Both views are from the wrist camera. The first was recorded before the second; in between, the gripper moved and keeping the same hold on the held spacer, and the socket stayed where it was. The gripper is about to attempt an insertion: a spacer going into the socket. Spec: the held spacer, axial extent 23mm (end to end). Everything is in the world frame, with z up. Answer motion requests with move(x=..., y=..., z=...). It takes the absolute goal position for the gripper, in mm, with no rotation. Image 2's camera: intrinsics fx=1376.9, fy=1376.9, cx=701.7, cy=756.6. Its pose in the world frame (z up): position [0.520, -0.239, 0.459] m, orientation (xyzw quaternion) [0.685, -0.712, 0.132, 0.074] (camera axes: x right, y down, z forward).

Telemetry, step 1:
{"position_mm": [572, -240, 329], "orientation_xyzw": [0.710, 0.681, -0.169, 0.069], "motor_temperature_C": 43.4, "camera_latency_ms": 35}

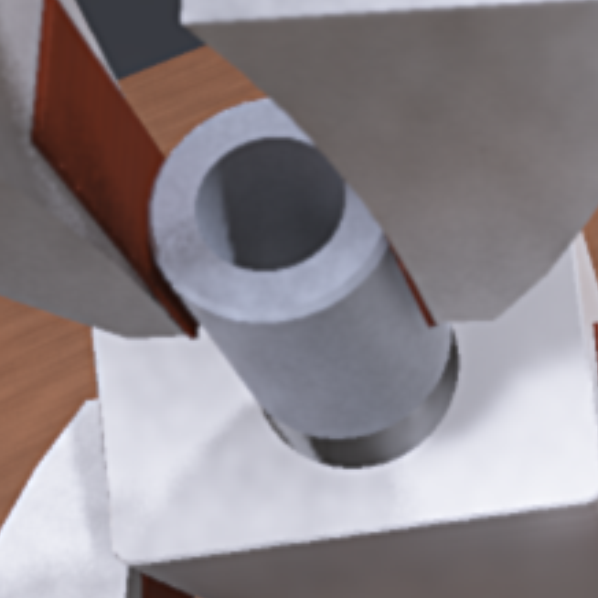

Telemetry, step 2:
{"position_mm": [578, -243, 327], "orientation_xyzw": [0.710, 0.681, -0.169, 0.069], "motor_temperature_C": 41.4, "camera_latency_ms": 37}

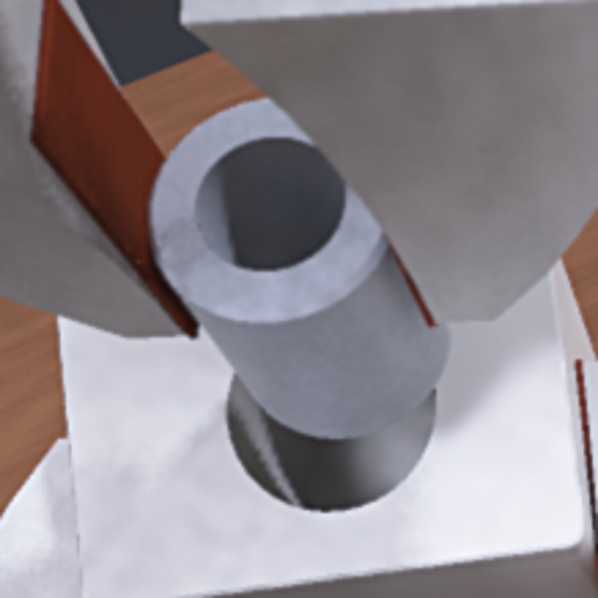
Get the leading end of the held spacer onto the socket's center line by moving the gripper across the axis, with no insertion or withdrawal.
move(x=575, y=-238, z=325)
